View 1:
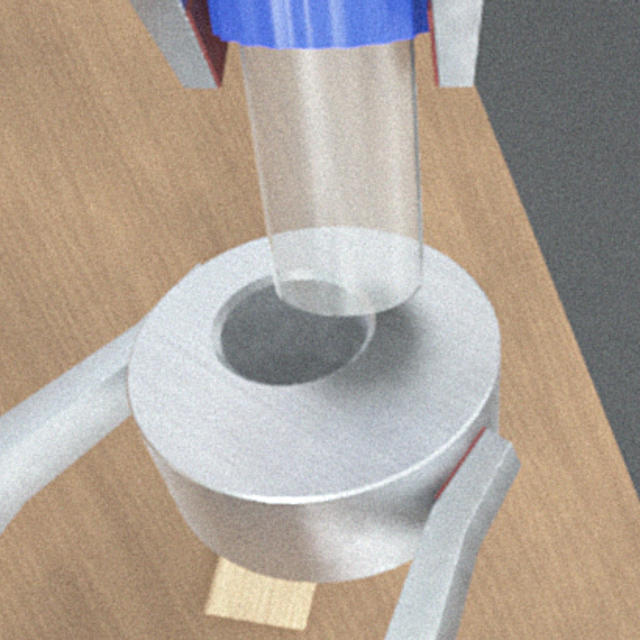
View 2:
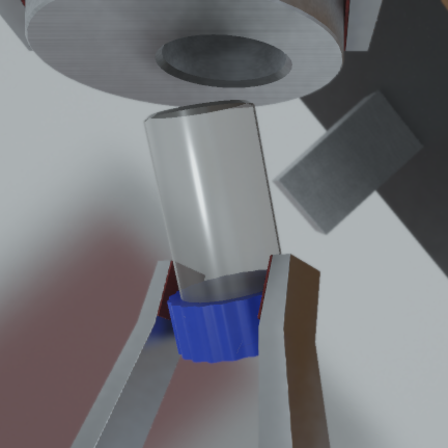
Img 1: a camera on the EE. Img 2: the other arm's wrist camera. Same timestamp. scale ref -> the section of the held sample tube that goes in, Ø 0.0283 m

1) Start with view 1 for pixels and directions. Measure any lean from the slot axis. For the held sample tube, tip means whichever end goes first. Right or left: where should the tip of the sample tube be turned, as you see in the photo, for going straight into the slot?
right
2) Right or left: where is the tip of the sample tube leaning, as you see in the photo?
left
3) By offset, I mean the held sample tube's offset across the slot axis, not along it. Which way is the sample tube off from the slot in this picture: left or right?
right
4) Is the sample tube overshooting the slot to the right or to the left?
right
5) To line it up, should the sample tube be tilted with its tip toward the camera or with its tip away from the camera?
Tilt it 16.0° with its tip away from the camera.
